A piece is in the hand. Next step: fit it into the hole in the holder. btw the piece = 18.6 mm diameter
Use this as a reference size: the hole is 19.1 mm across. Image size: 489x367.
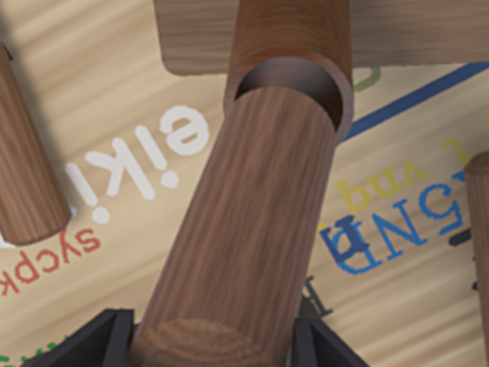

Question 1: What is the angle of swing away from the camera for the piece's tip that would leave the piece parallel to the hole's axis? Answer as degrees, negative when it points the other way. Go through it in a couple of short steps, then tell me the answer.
If it were straight, the piece would be seen about 27° from end-on
It's seen about 30° from end-on
Its tail end leans 30 - 27 = 3° away from the camera, so its tip points toward the camera
So: 3

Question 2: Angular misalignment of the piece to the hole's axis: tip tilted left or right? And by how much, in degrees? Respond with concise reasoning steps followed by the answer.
Tip at [280, 133]
50 mm back along its center line: [220, 323]
If it were straight, that would be at [268, 317]
The difference has a component of 48.1 px left
At about 7.96 px/mm, that's 48.1 / 7.96 = 6.0 mm
Its tail end leans asin(6.0 / 50) = 7° that way, so its tip points right
So: right, 7°

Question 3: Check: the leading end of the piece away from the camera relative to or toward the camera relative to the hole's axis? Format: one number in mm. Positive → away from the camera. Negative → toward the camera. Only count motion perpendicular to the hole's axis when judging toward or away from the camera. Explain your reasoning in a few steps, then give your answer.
Tip at [280, 133], hole at [288, 108]
Gap along the axis ≈ 14.2 mm
Pushed straight in, it lands at [283, 95]
Its miss has a component of 12.5 px toward the camera
Scale that way ≈ 5.27 px/mm
Offset = 12.5 / 5.27 = 2.4 mm
So: -2.4

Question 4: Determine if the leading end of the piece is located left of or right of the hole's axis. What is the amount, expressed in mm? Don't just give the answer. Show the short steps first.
Tip at [280, 133], hole at [288, 108]
Gap along the axis ≈ 14.2 mm
Pushed straight in, it lands at [283, 95]
Its miss has a component of 6.3 px left
Scale that way ≈ 5.78 px/mm
Offset = 6.3 / 5.78 = 1.1 mm
So: left, 1.1 mm
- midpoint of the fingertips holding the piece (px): [213, 334]
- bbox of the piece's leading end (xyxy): [236, 92, 325, 171]
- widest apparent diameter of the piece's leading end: 90 px
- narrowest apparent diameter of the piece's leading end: 78 px
